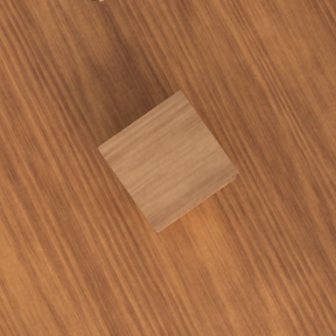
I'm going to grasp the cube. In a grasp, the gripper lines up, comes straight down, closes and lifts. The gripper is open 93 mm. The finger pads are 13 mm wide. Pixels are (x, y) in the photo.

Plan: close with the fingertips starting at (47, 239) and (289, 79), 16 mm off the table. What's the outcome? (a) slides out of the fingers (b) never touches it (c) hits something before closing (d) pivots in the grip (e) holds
e
